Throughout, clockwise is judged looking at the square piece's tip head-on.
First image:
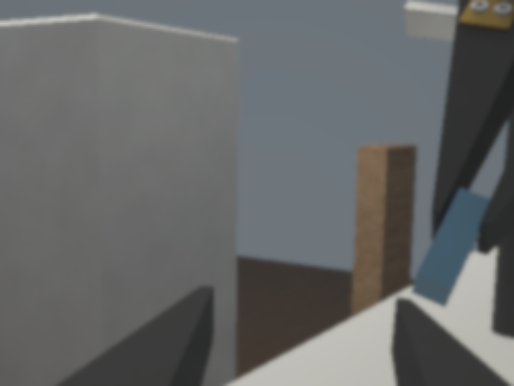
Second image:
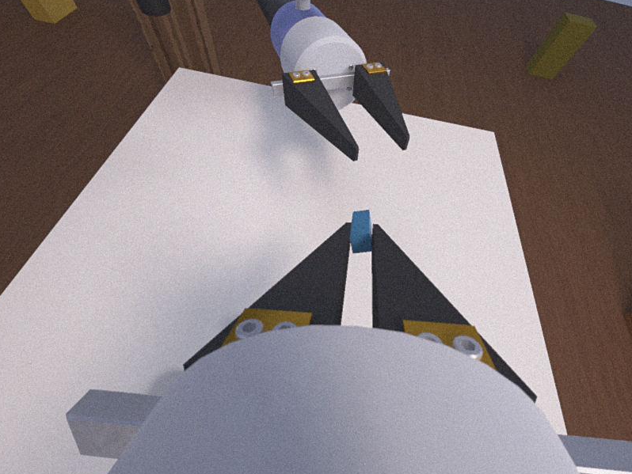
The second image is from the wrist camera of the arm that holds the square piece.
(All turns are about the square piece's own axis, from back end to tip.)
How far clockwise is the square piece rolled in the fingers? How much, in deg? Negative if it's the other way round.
11

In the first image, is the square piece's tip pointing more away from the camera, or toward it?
Toward

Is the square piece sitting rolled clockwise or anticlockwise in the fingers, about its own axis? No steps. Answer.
Clockwise
